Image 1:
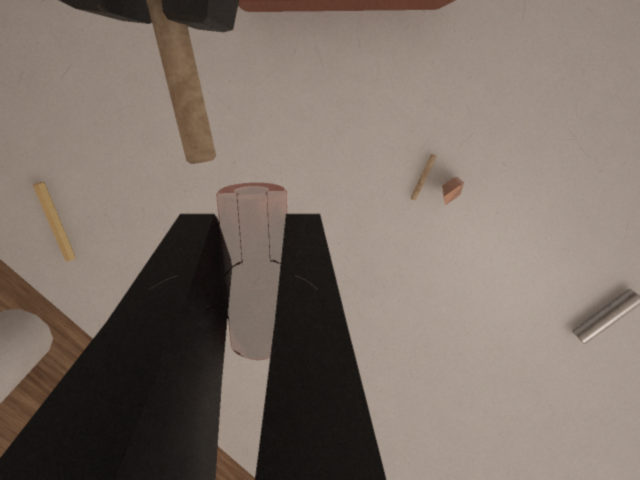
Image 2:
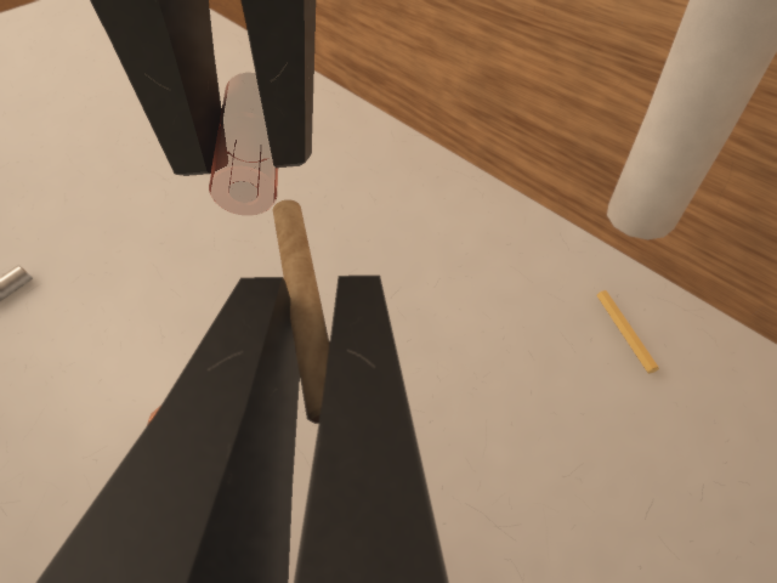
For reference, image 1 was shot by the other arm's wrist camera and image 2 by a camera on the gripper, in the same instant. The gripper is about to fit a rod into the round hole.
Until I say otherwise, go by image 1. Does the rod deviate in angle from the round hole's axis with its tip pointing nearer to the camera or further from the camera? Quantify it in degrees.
4° nearer

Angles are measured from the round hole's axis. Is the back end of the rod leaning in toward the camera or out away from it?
away

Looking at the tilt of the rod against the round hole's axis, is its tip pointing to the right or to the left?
Right

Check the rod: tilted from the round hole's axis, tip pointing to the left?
No
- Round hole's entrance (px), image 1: (251, 190)
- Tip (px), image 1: (202, 161)
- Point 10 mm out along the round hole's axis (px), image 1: (248, 131)
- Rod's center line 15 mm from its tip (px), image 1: (180, 66)
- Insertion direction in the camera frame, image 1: [0.00, 0.94, 0.35]
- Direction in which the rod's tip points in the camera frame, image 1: [0.14, 0.94, 0.31]
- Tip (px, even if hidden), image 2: (286, 207)
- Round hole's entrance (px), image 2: (243, 193)
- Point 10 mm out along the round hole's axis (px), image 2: (239, 233)
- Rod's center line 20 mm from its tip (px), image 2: (303, 298)
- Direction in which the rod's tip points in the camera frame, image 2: [-0.25, -0.80, 0.55]
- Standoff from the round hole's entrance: 0.0050 m
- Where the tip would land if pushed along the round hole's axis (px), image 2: (287, 188)
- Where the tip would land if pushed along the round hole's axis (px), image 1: (205, 190)
